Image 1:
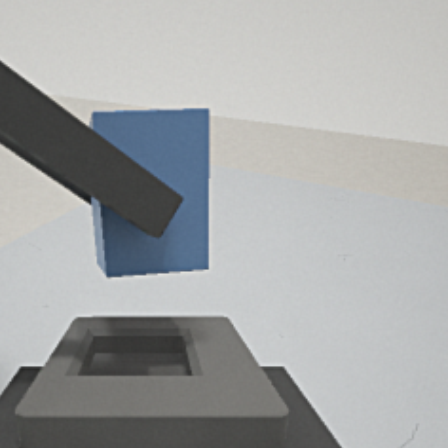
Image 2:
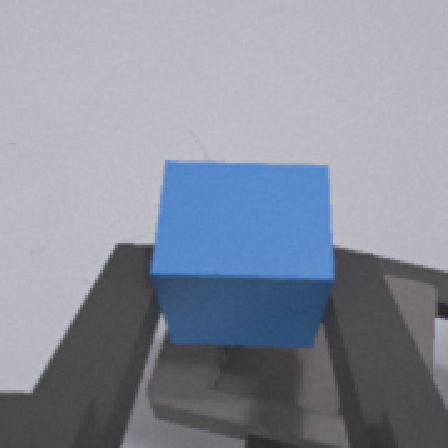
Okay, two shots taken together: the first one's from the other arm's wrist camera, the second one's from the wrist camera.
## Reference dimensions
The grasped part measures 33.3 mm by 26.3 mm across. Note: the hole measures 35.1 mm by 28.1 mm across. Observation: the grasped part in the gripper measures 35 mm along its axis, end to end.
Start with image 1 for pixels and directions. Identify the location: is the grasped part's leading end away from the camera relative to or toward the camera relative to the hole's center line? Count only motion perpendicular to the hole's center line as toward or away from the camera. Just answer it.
Away

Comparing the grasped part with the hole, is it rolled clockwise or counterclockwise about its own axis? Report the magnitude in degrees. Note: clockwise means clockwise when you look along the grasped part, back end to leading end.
Counterclockwise, 11°

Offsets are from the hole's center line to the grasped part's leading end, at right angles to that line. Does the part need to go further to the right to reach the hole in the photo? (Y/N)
N

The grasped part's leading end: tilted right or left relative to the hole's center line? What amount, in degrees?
Right, 3°

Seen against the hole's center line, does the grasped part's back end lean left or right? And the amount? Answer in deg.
Left, 3°

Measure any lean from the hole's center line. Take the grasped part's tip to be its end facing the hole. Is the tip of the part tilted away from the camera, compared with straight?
No

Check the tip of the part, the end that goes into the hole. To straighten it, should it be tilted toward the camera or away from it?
Away from it
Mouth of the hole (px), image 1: (136, 348)
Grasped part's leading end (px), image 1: (146, 266)
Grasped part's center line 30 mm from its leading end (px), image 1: (140, 148)
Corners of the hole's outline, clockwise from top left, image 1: (93, 330), (183, 329), (193, 372), (74, 372)
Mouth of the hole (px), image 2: (290, 350)
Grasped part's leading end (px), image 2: (243, 296)
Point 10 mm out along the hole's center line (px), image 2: (294, 335)
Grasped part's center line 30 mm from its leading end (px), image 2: (244, 231)
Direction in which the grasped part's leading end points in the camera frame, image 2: [0.01, 0.47, 0.88]
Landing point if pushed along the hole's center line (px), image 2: (240, 329)
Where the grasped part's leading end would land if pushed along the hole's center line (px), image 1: (147, 332)
